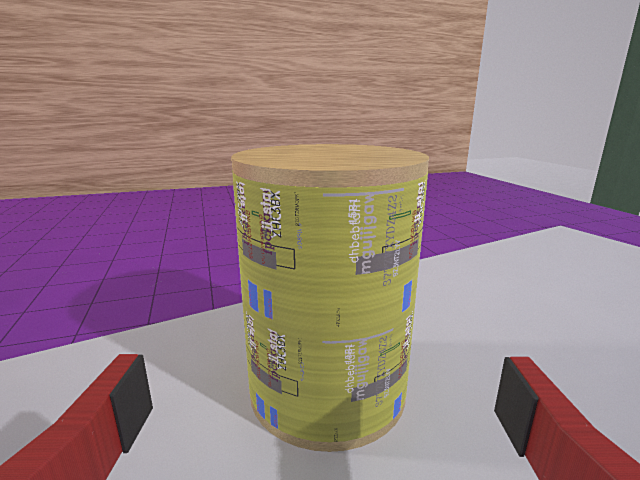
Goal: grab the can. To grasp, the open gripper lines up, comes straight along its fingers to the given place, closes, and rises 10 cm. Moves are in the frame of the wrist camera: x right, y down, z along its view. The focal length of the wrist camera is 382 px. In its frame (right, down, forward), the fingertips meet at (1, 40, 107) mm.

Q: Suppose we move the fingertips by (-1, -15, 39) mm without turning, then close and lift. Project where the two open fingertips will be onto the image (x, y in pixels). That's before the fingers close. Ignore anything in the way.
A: (192, 305) and (448, 306)

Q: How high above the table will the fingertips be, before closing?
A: 56 mm

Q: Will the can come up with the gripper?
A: No.

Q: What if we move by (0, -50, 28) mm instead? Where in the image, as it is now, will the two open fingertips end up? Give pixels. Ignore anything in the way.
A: (183, 211) and (462, 212)
